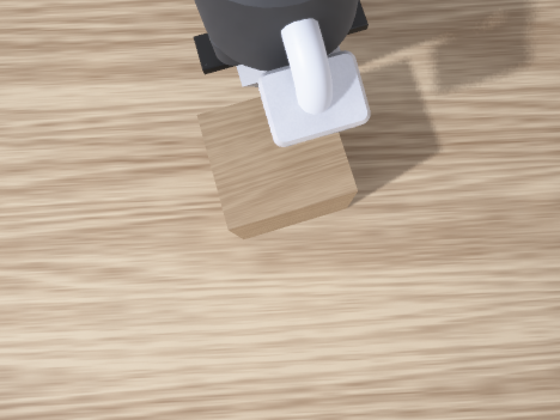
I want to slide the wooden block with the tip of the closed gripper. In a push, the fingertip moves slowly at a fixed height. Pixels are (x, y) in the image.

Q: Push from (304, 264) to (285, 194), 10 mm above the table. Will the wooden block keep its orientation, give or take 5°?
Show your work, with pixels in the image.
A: In the image, it goes mostly up.
The center of mass is at (279, 166). Projected to the push's height, it's at (280, 174).
The push's line passes through the center of mass.
Pushing up, through the center of mass, slides it with almost no turn.
Answer: Yes
